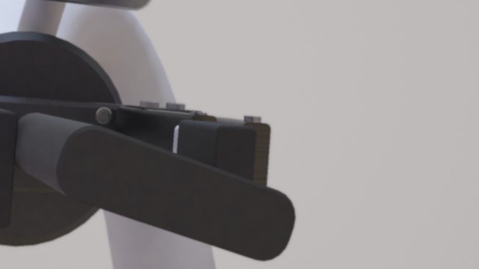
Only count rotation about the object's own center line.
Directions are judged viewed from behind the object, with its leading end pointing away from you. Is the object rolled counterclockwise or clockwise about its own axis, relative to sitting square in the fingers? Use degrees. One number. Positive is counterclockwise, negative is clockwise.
16
